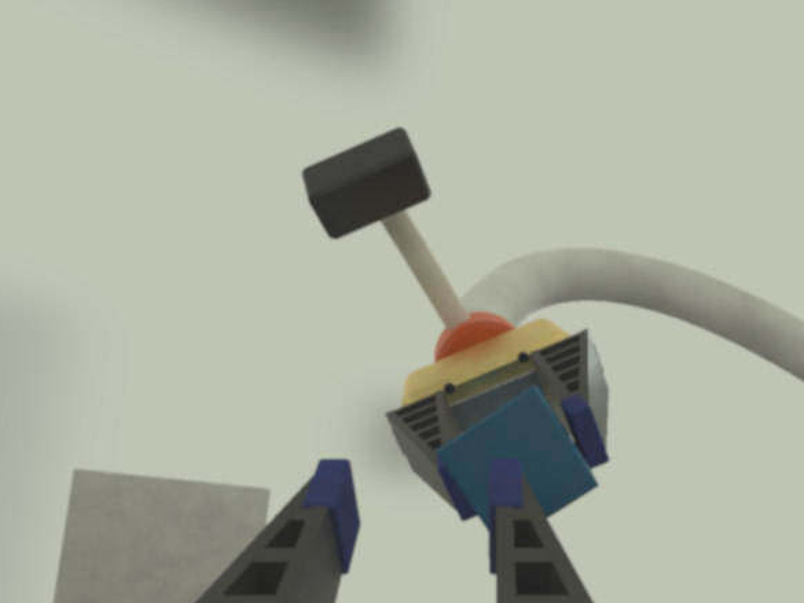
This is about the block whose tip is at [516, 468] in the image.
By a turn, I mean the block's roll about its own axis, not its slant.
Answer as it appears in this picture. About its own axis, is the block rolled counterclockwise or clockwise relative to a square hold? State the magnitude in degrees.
counterclockwise, 11°
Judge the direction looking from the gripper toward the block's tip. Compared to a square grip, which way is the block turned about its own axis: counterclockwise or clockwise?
clockwise
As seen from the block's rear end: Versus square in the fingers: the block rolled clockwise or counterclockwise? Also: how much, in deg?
clockwise, 11°
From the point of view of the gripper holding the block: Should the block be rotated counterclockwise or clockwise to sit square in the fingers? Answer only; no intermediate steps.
counterclockwise
